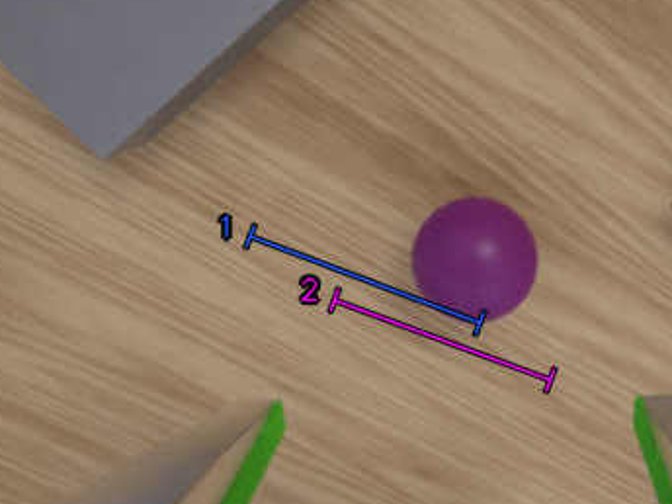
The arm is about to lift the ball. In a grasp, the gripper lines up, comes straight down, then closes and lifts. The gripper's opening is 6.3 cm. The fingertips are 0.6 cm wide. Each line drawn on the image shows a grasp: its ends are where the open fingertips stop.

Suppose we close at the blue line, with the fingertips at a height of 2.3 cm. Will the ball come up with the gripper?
No
